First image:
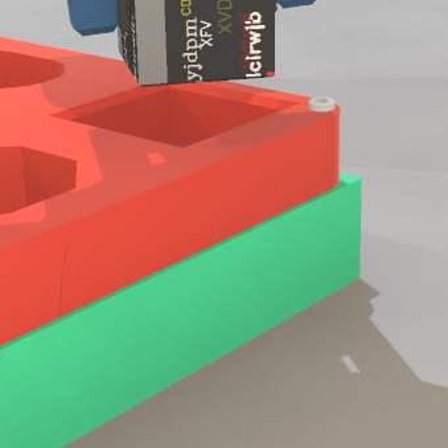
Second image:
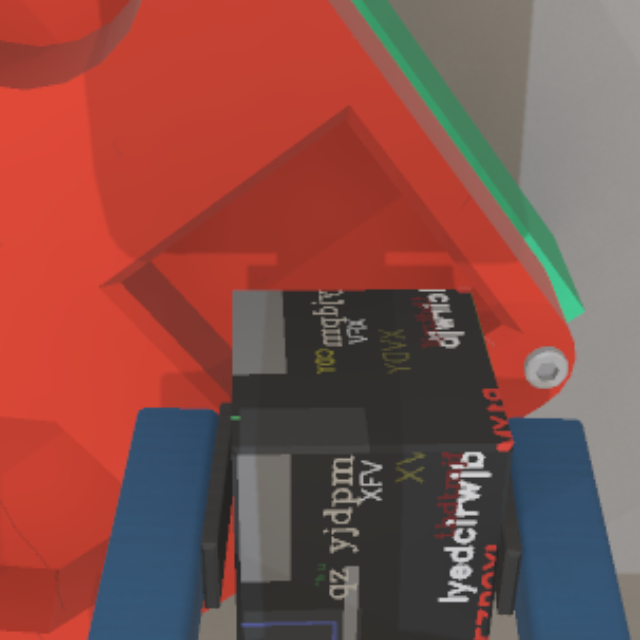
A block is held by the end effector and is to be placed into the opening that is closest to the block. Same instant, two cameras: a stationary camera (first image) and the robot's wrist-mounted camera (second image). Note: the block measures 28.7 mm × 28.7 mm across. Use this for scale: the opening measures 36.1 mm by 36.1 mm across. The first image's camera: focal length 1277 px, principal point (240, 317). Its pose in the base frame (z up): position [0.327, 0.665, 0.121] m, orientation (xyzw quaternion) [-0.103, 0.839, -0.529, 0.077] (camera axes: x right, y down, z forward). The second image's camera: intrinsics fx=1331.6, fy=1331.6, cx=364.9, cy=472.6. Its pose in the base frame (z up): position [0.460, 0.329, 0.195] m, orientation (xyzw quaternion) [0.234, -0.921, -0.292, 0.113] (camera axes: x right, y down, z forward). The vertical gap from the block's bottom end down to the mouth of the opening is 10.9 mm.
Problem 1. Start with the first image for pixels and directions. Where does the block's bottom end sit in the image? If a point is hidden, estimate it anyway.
(194, 65)

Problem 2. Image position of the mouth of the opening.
(175, 109)

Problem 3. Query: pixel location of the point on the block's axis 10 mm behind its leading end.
(192, 18)

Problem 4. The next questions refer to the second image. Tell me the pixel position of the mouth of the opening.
(316, 311)

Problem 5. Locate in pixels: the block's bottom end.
(348, 387)

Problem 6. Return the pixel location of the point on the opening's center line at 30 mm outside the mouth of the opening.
(327, 441)

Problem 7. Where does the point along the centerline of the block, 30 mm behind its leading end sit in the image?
(366, 538)

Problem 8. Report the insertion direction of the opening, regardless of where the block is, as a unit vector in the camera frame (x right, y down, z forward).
[-0.07, -0.59, 0.80]

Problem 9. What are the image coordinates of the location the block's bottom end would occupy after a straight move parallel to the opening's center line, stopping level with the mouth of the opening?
(343, 343)

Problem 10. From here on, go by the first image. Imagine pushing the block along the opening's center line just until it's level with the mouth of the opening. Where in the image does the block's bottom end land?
(196, 113)

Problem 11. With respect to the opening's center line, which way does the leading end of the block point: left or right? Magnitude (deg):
left, 0.3 deg

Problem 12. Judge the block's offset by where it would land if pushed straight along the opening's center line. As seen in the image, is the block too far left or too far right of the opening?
Too far right

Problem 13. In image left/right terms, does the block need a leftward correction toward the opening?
Yes

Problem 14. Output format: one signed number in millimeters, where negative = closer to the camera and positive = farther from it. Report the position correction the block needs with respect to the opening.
4.2

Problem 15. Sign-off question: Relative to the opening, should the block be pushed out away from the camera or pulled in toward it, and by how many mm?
Out away from the camera, 4.2 mm
